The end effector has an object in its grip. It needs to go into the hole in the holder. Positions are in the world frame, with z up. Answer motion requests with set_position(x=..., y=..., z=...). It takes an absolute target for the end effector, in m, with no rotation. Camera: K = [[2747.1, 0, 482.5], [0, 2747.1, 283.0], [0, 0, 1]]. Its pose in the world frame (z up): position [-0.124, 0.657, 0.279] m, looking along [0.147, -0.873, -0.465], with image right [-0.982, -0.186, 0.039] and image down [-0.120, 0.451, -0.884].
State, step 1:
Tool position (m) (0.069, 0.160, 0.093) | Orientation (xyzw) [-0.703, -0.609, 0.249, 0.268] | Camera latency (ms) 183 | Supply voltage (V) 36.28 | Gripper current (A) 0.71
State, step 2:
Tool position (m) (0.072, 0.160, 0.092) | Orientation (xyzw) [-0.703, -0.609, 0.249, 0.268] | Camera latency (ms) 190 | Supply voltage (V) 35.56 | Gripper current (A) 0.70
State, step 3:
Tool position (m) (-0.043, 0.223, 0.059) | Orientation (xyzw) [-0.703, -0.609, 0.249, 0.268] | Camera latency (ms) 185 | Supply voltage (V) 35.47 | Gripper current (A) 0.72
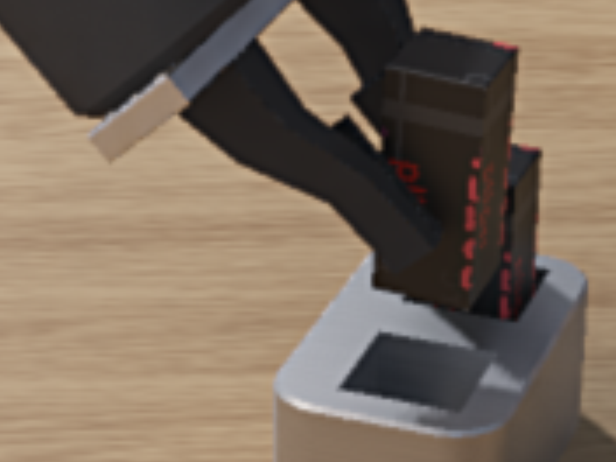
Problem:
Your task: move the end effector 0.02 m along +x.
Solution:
set_position(x=-0.023, y=0.223, z=0.059)
